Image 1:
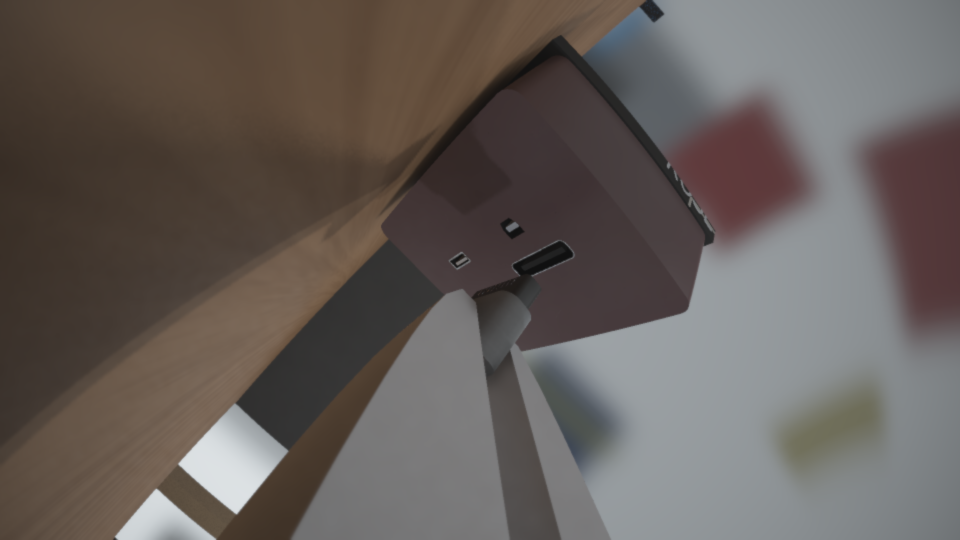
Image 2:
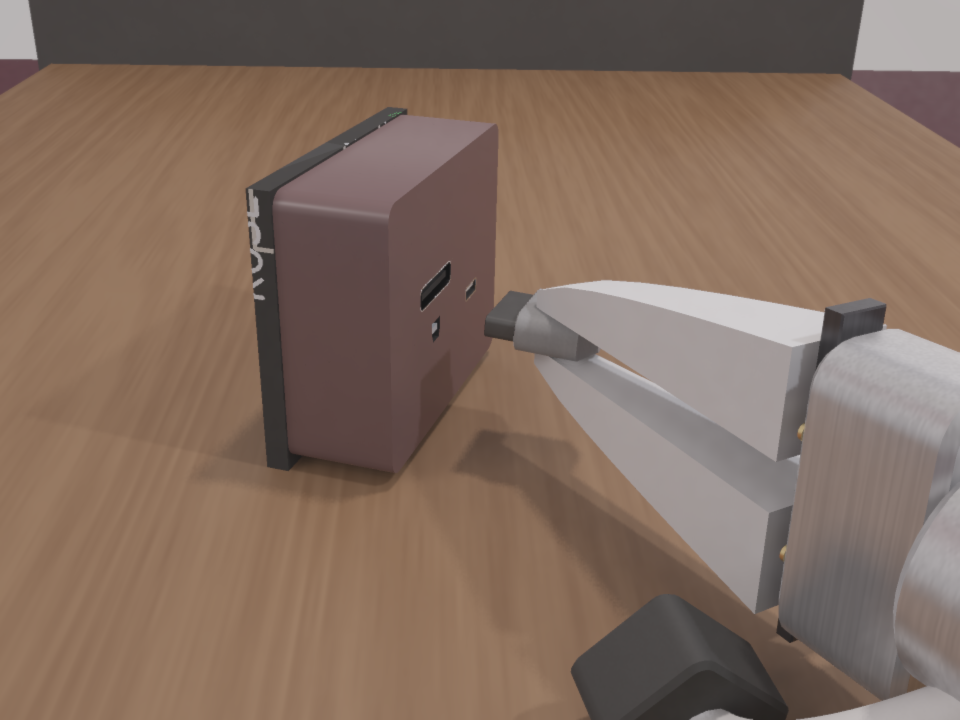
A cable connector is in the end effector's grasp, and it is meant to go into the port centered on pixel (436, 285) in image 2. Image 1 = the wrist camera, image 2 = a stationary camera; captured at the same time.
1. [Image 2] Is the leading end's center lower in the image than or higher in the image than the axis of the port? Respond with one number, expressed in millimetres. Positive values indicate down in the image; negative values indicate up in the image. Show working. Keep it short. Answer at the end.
Leading end at (497,312), port at (436,285)
Gap along the axis ≈ 24.0 mm
Pushed straight in, it lands at (433,303)
Its miss has a component of 17.9 px down in the image
Scale that way ≈ 2.81 px/mm
Offset = 17.9 / 2.81 = 6.4 mm
Final answer: 6.4
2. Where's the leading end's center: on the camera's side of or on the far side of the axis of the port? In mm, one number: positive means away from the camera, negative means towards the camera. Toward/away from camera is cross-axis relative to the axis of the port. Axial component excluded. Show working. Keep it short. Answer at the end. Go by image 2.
Image 2: leading end at (497,312), port at (436,285)
Image 1: leading end at (506,291), port at (541,260)
Let g be the gap along the axis, d the offset away from image 2's camera, and s the offset downward in image 2
s ≈ 6.4 mm
In image 2 it looks 22.5 mm out along the axis: 0.95 g + 0.31 d = 22.5
In image 1 it looks -4.0 mm across the axis (right is positive): -0.71 d - 0.71 s = -4.0
Solving: g = 23.9 mm, d = -0.8 mm
Final answer: -0.8
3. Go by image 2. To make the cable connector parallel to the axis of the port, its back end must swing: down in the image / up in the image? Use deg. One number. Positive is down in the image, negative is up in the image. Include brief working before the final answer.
Leading end at (497,312)
20 mm back along its center line: (552,322)
If it were straight, that would be at (552,320)
The difference has a component of 2.3 px down in the image
At about 2.9 px/mm, that's 2.3 / 2.9 = 0.8 mm
Its back end leans asin(0.8 / 20) = 2° that way, so its leading end points up in the image
Final answer: -2
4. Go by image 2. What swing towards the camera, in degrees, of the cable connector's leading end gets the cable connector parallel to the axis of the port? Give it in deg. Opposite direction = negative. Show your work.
If it were straight, the cable connector would be seen about 75° from end-on
It's seen about 76° from end-on
Its back end leans 76 - 75 = 1° away from the camera, so its leading end points towards the camera
Final answer: -1
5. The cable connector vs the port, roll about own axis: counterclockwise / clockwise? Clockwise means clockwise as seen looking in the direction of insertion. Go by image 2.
Clockwise
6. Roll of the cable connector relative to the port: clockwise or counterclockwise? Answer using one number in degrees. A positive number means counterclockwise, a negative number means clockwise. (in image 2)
-4
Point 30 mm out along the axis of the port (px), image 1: (503,316)
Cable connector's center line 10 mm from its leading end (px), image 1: (491,311)
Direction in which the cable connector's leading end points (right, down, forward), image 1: [0.54, -0.62, 0.57]
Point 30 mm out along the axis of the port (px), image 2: (517,297)
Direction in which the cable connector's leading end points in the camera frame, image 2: [-0.95, -0.19, 0.25]
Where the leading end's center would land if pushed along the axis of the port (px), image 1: (537,247)
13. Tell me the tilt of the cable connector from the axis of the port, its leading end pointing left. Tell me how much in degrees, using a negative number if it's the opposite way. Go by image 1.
-2
